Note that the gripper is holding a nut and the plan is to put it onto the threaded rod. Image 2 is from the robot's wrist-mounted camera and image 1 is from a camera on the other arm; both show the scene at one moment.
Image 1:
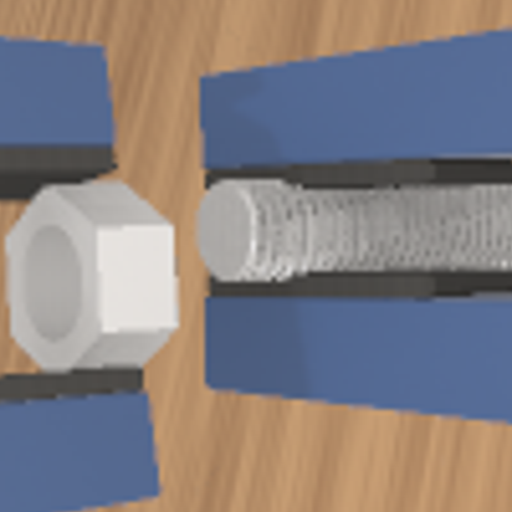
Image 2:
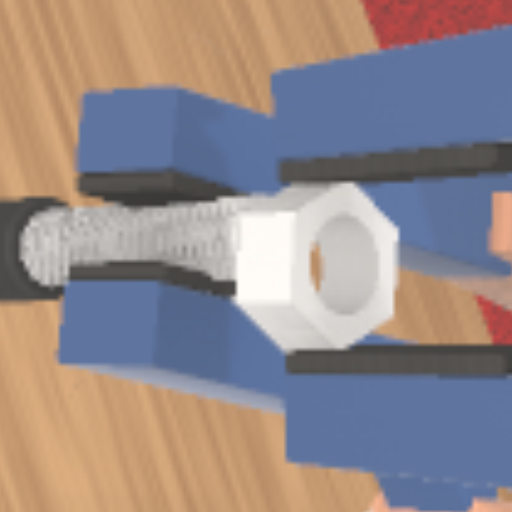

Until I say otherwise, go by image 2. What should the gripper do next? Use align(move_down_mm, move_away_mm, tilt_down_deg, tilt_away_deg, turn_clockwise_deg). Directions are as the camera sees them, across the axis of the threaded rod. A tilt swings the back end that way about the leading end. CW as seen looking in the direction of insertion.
align(-2.8, 3.7, 0, 0, 0)
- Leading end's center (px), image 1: [130, 279]
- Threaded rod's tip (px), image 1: [223, 231]
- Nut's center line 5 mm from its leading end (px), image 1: [73, 282]
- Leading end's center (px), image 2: [288, 267]
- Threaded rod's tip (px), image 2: [264, 236]
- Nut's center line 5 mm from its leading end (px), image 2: [330, 265]
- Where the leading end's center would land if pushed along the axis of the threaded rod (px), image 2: [236, 269]
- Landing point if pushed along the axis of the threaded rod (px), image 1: [201, 276]
